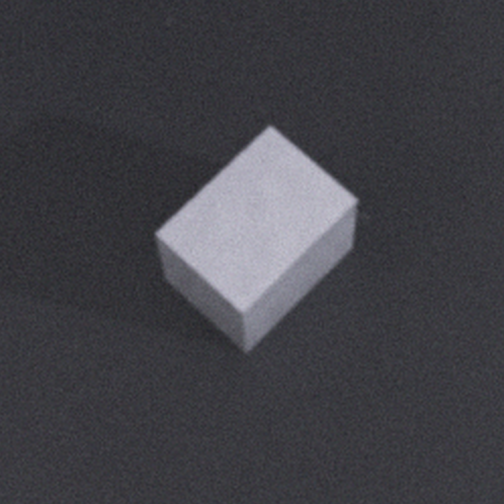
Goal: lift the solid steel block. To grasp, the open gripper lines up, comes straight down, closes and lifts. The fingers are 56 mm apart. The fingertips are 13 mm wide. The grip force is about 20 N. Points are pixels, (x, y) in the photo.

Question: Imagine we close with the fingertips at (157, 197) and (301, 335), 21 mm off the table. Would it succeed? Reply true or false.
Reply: true
